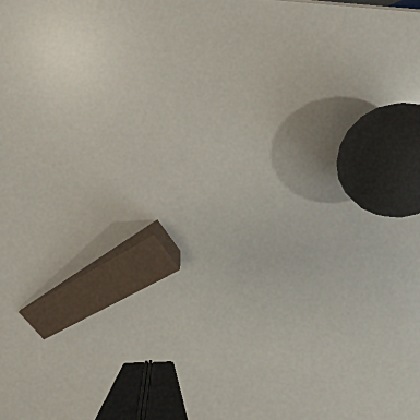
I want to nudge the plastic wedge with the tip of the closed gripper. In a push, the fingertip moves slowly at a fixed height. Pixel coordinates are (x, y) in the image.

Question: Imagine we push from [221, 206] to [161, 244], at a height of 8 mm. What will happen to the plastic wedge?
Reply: It slides along with almost no turn.

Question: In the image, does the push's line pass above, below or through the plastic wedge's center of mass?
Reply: Through it

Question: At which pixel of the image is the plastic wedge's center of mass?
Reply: [115, 275]

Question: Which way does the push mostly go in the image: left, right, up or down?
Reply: left
